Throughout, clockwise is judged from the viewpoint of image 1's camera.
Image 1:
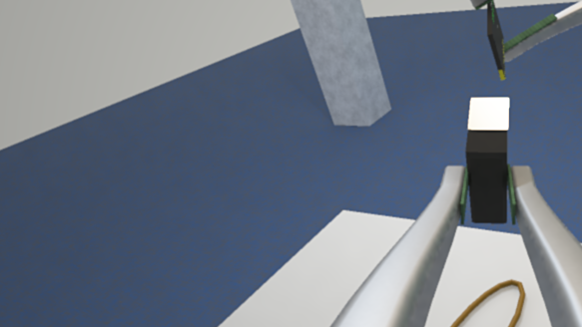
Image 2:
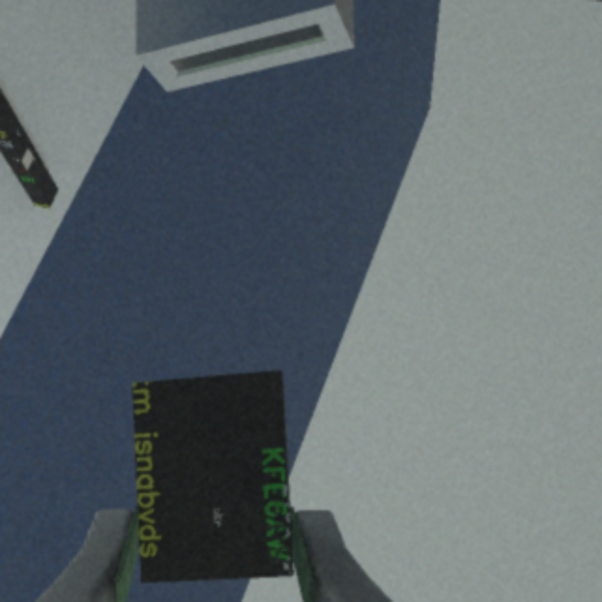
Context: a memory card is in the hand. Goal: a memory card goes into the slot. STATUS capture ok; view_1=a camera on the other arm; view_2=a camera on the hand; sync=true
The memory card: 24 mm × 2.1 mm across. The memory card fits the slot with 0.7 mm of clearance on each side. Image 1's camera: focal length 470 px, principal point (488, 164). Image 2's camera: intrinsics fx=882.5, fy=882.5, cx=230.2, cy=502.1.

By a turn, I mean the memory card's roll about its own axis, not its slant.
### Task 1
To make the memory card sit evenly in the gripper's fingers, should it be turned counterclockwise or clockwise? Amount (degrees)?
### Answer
11° counterclockwise
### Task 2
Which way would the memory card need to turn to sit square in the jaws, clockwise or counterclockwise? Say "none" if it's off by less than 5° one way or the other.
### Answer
Counterclockwise
